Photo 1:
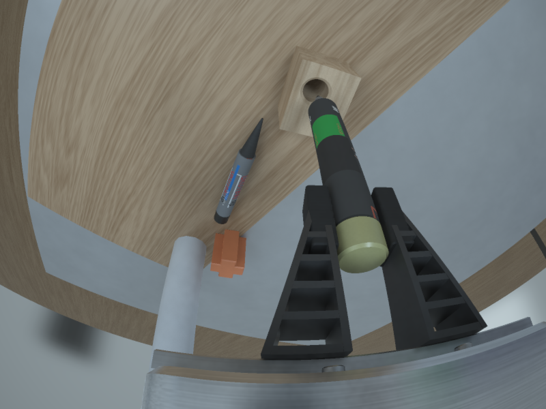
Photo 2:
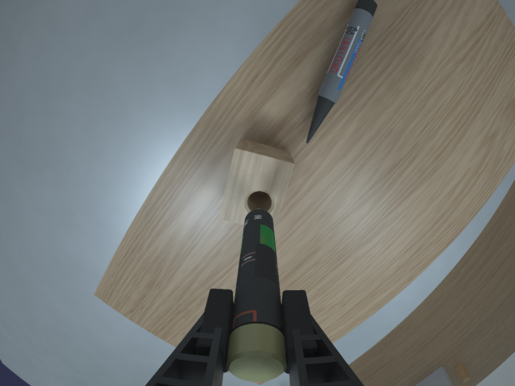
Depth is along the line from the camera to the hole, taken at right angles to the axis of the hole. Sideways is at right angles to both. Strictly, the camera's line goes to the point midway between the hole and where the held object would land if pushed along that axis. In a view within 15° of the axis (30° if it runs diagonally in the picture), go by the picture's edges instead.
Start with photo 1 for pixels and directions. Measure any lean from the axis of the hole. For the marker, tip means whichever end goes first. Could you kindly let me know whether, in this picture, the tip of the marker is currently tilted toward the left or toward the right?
The tip is tilted toward the right.
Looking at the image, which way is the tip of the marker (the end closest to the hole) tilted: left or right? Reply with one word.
right
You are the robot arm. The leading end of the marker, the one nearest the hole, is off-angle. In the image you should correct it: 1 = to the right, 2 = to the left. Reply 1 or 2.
2
